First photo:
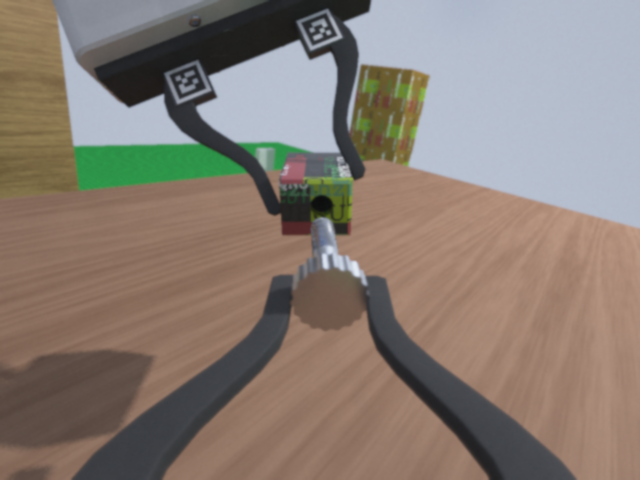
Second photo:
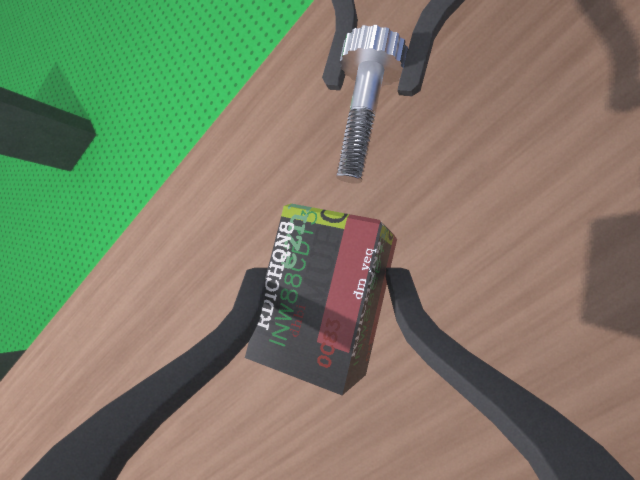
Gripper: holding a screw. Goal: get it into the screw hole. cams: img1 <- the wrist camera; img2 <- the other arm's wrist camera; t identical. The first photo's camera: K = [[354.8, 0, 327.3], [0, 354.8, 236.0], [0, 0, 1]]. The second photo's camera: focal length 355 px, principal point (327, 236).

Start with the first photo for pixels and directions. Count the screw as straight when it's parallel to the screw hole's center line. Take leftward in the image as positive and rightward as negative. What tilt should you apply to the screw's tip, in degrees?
-2°
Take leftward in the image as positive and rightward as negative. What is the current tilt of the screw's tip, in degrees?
2°
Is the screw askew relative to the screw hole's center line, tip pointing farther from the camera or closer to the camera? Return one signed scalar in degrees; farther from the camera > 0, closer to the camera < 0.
0
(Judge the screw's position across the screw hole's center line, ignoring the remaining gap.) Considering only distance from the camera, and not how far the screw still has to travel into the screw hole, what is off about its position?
It is too far from the camera
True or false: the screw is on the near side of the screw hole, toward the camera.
False
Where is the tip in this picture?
(322, 227)
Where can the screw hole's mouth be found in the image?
(321, 206)
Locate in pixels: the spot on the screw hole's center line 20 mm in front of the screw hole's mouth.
(322, 229)
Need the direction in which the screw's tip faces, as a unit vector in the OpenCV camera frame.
[-0.06, -0.45, 0.89]
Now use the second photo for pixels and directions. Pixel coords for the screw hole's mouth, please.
(336, 216)
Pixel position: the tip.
(348, 179)
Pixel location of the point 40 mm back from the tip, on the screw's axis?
(375, 50)
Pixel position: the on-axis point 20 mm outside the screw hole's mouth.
(353, 147)
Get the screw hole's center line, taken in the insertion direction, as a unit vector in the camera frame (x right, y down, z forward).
[-0.24, 0.97, -0.08]
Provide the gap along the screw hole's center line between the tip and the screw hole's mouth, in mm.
12 mm
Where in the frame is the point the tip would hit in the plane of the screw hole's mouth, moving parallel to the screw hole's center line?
(339, 219)
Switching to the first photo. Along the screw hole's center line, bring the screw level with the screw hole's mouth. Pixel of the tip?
(322, 214)
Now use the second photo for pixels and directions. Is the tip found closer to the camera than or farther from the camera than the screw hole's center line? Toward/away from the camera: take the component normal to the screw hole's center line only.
Farther
